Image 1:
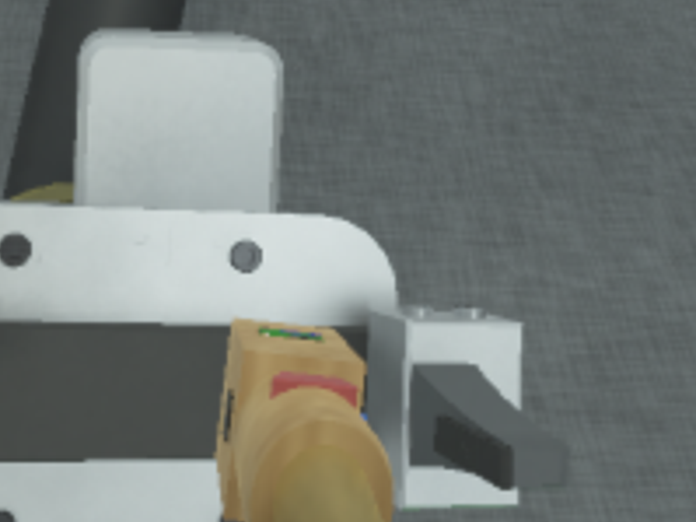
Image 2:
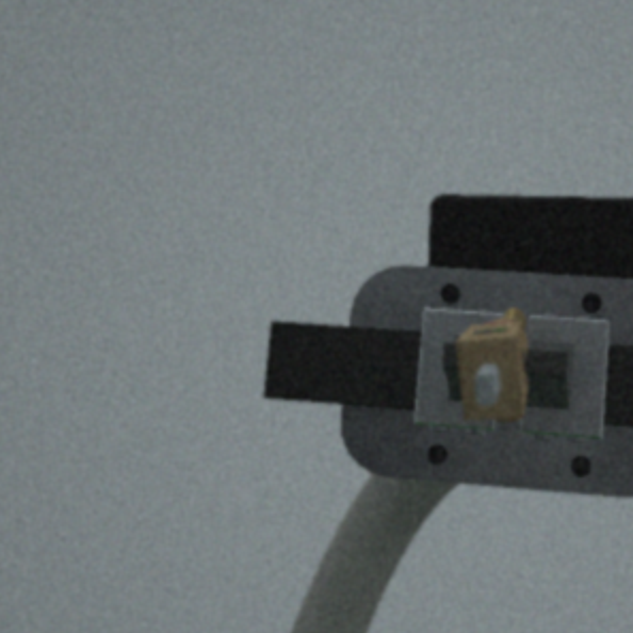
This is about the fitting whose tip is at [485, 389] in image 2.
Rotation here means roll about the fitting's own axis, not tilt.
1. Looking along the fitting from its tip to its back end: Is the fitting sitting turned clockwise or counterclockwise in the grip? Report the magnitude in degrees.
counterclockwise, 9°
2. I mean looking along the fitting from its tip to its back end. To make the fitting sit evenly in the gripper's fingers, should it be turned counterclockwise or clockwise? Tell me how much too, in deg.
clockwise, 9°
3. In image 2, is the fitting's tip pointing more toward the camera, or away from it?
toward
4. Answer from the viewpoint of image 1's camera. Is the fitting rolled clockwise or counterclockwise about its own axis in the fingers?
clockwise
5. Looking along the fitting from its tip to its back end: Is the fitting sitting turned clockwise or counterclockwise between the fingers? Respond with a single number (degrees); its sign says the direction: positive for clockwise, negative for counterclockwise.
-9
